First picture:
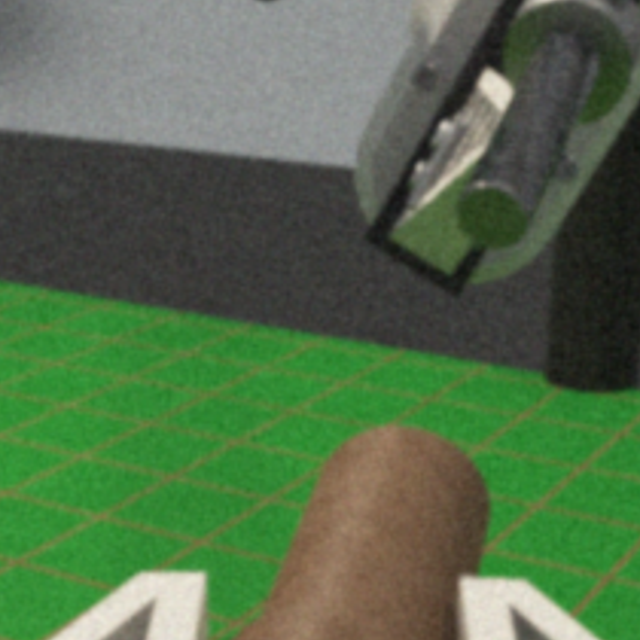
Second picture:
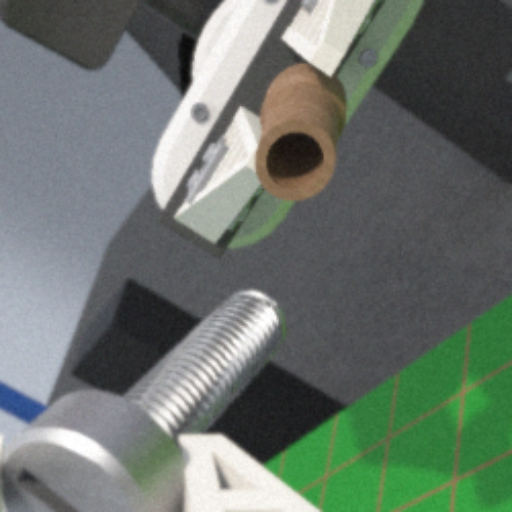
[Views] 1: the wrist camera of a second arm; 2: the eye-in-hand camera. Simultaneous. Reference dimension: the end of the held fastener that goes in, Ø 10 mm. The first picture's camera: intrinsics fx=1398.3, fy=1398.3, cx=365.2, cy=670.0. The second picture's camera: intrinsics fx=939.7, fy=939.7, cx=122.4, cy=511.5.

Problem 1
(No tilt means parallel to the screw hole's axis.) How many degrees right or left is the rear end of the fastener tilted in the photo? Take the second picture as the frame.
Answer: 18° left.
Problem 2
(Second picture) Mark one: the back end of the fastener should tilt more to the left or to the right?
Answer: right
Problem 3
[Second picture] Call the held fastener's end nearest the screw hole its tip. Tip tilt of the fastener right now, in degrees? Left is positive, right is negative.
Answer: -18°
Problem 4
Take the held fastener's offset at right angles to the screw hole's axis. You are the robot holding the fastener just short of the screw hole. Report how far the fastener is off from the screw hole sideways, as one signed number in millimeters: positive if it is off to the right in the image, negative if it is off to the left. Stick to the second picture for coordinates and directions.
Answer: -1.4 mm
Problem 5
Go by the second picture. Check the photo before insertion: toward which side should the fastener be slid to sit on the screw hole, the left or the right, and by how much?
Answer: The right, 1.4 mm
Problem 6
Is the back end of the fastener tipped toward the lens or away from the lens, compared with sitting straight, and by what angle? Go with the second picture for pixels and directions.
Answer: Away from the lens, 2°
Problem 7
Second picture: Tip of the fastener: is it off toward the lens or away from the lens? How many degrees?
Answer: Toward the lens, 2°
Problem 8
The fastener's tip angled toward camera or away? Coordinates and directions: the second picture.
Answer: toward
